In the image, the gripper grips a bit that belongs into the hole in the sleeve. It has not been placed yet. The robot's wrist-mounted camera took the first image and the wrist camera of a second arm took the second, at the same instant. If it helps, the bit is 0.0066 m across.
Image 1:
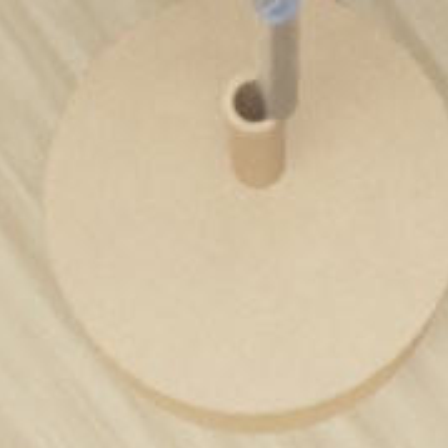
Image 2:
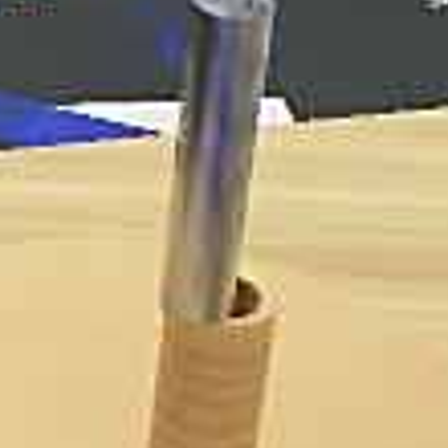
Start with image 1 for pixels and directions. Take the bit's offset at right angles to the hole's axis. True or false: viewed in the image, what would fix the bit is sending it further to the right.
False
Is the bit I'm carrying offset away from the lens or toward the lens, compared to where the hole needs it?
It's offset toward the lens.
